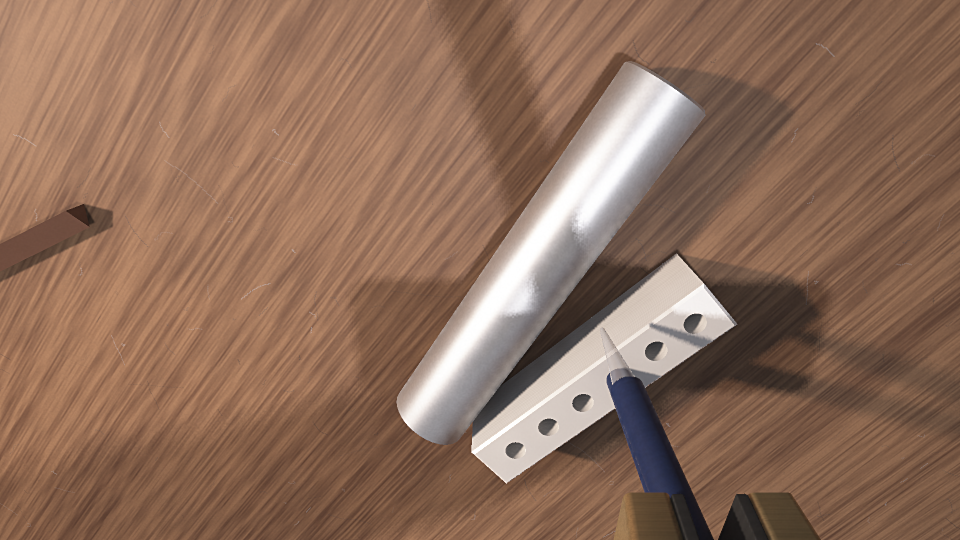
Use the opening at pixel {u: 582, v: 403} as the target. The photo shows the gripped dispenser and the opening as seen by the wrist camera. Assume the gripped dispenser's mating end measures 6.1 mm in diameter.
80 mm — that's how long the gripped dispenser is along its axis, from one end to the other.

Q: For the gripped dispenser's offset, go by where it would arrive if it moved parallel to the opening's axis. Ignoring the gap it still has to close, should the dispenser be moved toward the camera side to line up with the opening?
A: No

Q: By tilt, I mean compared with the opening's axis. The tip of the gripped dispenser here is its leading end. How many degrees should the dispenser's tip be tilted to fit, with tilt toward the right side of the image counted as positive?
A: 1.8°

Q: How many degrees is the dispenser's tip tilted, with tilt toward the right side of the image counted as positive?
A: -1.8°

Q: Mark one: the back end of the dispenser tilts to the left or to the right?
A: right

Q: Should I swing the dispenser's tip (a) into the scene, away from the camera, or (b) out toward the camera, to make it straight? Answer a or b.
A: a

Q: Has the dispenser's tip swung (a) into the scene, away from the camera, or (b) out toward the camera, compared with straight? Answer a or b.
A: b

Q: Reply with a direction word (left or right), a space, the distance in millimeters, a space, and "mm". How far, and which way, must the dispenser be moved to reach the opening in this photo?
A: left 12 mm

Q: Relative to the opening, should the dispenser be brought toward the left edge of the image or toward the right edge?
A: It should be brought toward the left edge.

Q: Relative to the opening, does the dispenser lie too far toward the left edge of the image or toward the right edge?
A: It lies too far toward the right edge.
